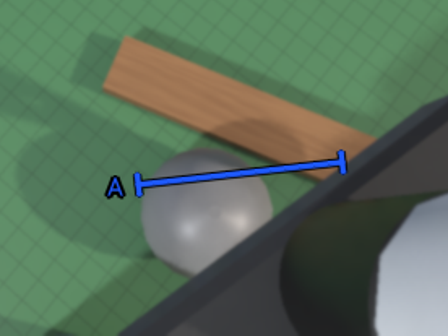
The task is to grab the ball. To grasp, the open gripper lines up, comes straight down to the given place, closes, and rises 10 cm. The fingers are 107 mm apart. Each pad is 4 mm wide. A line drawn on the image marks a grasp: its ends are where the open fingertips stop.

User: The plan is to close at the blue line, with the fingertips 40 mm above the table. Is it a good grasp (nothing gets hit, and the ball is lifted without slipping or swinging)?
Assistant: No.
